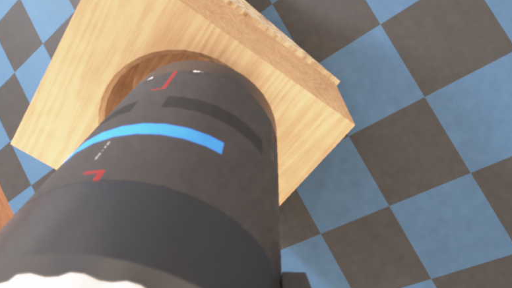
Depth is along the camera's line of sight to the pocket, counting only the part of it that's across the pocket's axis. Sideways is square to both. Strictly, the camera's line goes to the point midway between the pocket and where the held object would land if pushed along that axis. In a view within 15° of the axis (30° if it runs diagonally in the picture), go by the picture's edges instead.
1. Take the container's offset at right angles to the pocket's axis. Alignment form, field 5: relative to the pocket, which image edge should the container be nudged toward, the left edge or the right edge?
Left edge
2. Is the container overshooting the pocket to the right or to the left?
right
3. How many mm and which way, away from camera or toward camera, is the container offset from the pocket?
9 mm toward the camera.
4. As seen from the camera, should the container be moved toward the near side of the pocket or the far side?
far
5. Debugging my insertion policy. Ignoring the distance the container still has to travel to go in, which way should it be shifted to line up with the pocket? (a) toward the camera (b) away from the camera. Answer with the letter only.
b
